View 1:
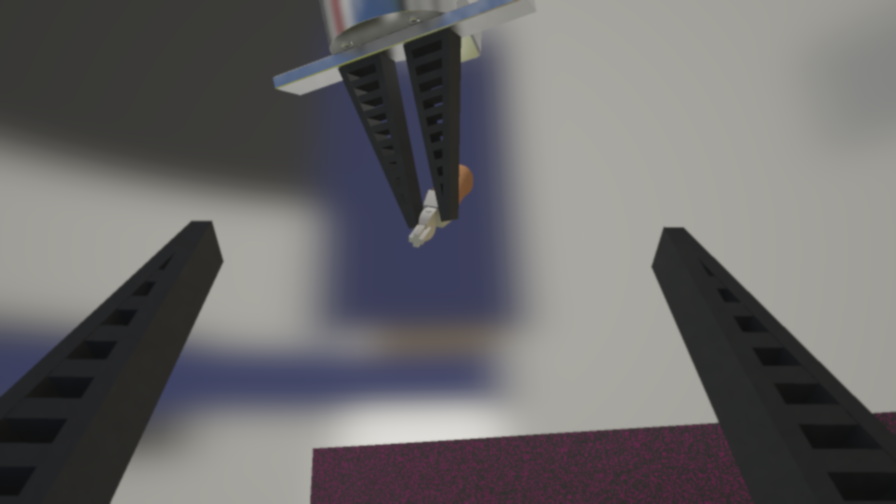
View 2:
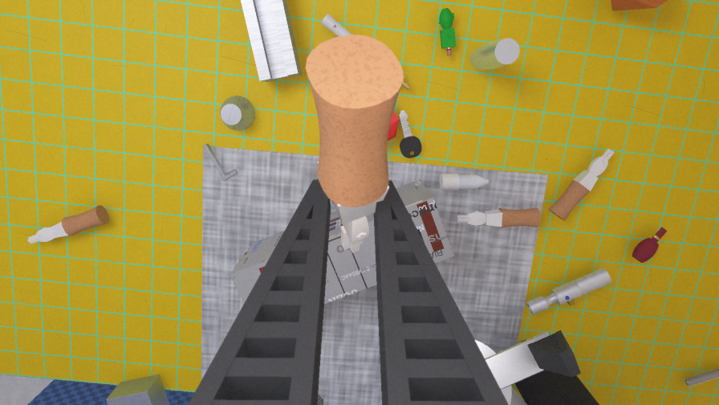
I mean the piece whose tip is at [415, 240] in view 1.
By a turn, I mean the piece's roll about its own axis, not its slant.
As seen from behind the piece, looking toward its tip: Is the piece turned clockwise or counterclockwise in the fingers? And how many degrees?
Counterclockwise, 24°
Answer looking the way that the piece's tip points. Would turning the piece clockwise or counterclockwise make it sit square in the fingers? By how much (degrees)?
Clockwise, 24°
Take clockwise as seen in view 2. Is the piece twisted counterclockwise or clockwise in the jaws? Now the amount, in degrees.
Counterclockwise, 24°
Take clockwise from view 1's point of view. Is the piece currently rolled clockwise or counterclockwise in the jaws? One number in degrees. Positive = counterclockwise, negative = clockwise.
-24
